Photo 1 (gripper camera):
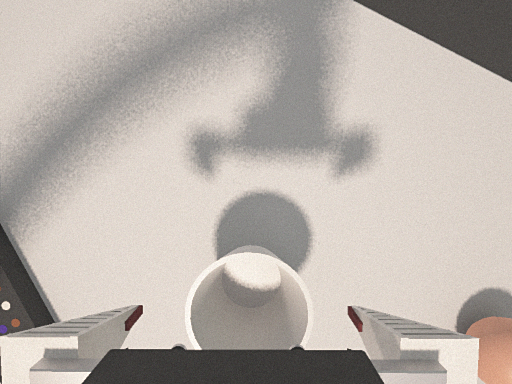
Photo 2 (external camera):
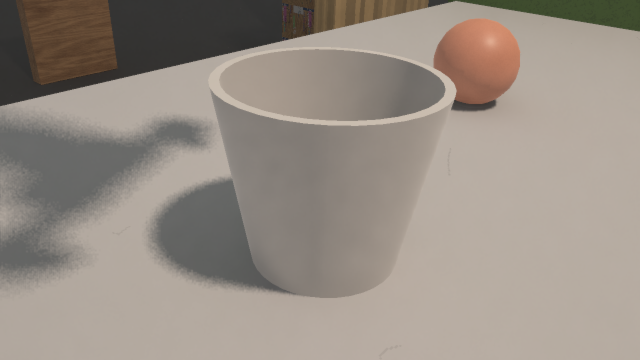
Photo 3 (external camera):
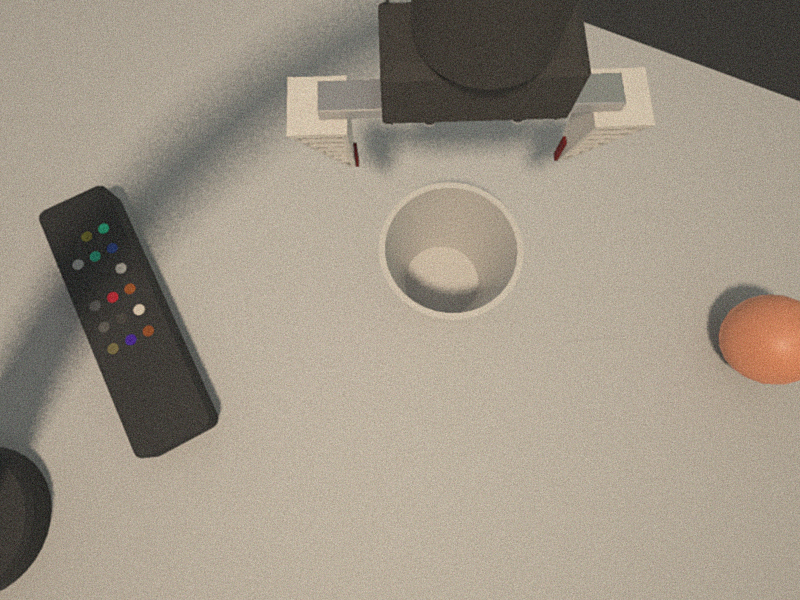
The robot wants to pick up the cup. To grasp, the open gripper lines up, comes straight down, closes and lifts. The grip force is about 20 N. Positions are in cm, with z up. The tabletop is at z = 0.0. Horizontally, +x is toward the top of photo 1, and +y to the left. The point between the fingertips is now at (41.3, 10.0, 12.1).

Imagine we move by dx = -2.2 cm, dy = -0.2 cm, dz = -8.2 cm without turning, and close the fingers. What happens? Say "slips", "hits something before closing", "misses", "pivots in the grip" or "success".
success

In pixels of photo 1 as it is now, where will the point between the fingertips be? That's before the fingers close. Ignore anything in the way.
(251, 288)

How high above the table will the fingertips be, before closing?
3.9 cm
